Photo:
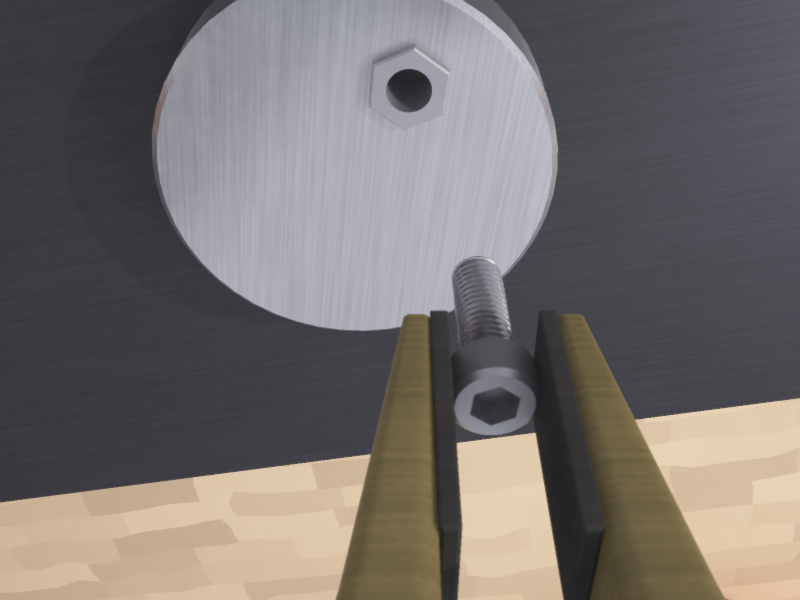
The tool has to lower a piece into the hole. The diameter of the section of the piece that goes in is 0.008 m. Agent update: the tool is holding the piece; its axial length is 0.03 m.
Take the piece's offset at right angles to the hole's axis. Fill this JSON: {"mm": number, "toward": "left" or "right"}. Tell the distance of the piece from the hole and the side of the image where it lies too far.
{"mm": 10, "toward": "right"}
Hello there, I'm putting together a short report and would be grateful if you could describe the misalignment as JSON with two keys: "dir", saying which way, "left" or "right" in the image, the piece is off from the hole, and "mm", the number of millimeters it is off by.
{"dir": "right", "mm": 10}
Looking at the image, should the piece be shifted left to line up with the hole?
Yes
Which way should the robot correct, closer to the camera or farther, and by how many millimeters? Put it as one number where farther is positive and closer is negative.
-7 mm
